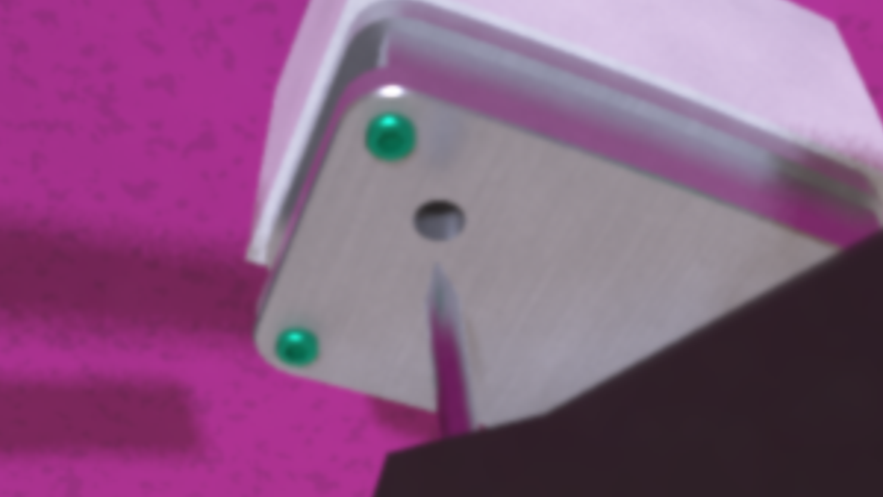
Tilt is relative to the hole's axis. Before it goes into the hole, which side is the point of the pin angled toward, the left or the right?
It's angled toward the left.

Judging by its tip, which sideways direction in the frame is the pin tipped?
Left

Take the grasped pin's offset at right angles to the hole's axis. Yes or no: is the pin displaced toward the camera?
Yes

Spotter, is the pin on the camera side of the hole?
Yes

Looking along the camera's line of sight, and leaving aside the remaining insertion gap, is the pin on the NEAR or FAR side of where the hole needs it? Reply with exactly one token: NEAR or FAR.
NEAR

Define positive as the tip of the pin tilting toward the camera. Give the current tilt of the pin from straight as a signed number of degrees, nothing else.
4

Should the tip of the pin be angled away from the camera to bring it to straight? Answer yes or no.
yes
